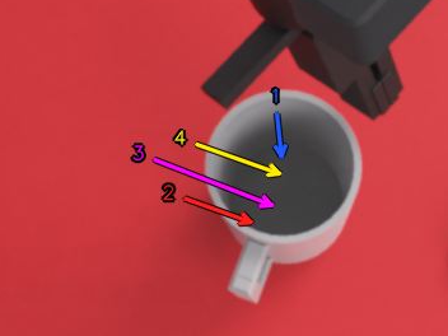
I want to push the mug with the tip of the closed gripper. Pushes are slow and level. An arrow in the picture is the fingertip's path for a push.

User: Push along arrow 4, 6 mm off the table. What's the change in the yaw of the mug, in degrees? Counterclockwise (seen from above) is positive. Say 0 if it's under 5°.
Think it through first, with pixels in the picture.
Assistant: The push goes from (196, 144) to (279, 173).
In the picture, it goes mostly right.
The center of mass is at (281, 198). Projected to the push's height, it's at (282, 209).
The push's line passes above the center of mass.
Pushing right, above the center of mass, turns it clockwise.
Answer: -22
